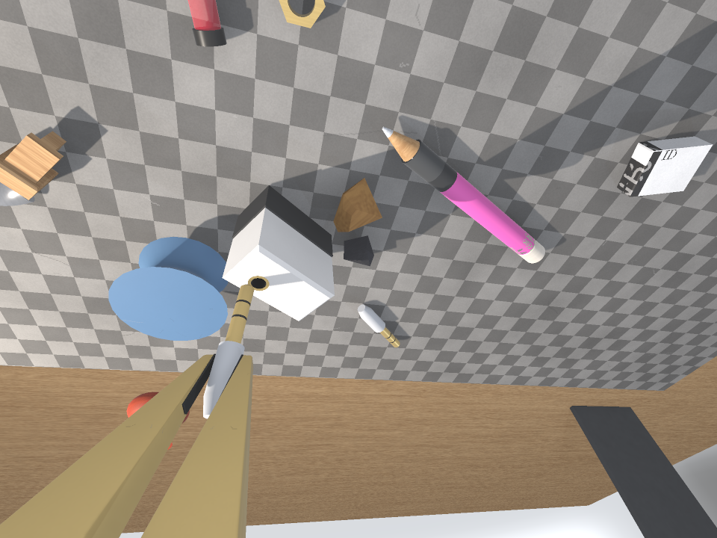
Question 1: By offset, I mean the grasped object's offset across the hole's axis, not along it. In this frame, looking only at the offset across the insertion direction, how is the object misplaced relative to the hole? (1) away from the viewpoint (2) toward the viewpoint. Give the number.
1

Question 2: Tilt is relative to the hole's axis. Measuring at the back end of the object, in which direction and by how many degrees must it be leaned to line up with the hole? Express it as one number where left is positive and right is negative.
-4°

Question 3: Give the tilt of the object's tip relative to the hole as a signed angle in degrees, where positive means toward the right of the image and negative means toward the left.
+4°

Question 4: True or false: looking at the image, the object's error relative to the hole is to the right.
False

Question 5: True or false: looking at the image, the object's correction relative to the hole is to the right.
True

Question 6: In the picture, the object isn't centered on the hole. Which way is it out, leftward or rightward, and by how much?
Leftward, 4.5 mm

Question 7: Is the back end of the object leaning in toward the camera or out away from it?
away

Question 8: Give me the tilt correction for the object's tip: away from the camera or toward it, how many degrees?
Away from the camera, 11°

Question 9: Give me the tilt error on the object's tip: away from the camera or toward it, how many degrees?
Toward the camera, 11°
